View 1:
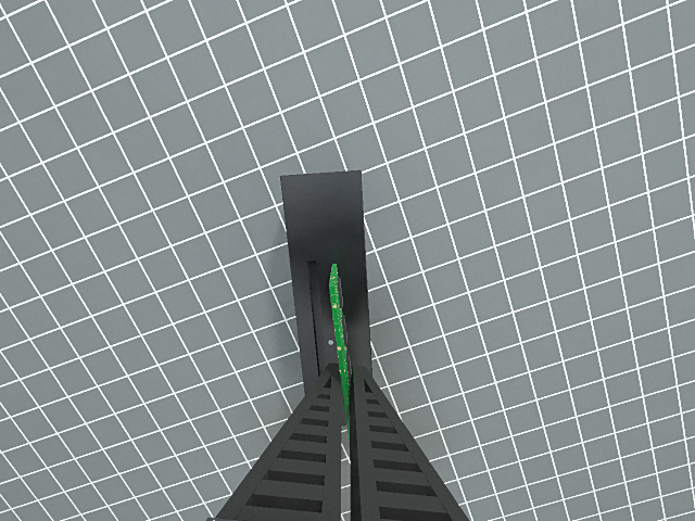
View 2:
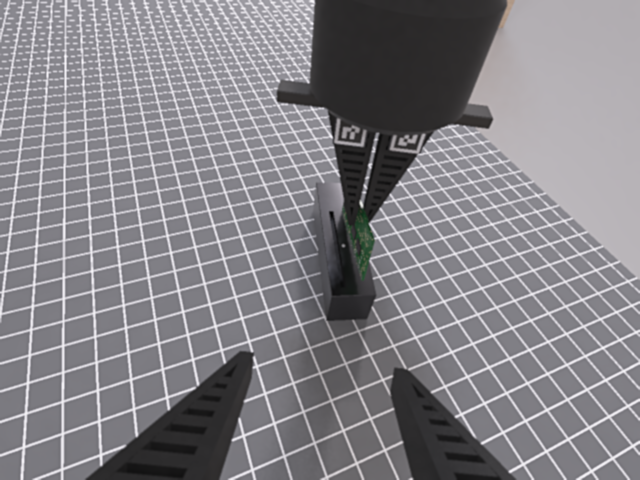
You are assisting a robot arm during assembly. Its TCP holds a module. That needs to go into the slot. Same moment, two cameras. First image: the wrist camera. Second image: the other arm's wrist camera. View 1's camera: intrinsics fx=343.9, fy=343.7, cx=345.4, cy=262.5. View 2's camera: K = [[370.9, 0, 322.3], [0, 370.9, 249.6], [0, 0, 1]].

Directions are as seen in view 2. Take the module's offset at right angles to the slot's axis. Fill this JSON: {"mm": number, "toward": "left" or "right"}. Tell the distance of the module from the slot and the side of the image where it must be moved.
{"mm": 9.8, "toward": "left"}

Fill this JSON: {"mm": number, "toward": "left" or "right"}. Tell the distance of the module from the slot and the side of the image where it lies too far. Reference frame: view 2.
{"mm": 9.8, "toward": "right"}

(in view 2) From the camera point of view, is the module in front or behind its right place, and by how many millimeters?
Behind, 2.6 mm

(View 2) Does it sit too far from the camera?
Yes.

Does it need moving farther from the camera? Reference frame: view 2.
No.

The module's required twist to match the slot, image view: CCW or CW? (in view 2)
CW

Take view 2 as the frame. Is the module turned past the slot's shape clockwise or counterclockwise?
counterclockwise

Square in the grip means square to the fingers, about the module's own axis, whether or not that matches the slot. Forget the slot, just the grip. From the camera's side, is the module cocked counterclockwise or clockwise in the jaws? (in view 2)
counterclockwise

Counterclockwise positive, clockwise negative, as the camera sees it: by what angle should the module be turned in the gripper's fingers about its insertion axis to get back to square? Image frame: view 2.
-13.3°

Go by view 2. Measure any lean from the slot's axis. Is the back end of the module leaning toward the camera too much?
No

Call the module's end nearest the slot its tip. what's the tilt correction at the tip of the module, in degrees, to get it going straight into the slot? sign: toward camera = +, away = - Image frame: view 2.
-5.1°
